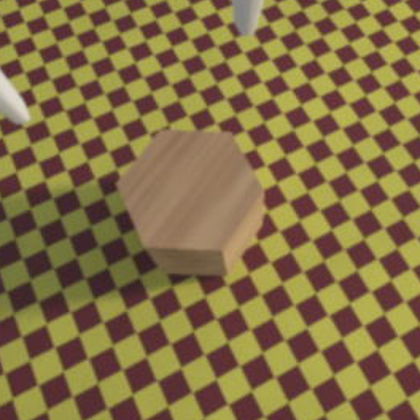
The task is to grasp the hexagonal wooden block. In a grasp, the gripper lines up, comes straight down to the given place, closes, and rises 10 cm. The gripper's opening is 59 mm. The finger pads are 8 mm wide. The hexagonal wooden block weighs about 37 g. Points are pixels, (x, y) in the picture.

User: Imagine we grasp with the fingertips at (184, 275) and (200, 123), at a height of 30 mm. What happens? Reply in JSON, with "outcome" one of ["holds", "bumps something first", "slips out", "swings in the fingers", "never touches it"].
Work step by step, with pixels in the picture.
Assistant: Way in: clear.
The fingers overlap it by 6 mm from their tips.
Width at the pads: 44 mm
Once gripped, the pads press on it head-on.
Weight: about 37 g
Center of mass: (195, 205), 1 mm horizontally from the middle of where it's gripped
The pads can hold that.
Answer: {"outcome": "holds"}
